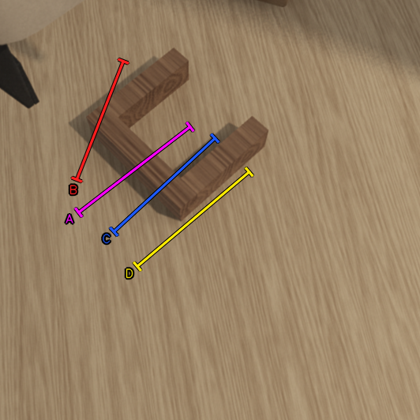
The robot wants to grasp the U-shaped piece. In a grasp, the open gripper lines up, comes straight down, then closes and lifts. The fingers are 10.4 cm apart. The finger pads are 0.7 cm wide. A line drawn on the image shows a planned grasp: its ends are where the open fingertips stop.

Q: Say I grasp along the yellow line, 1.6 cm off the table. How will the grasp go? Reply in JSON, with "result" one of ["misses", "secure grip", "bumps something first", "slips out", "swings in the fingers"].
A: {"result": "misses"}
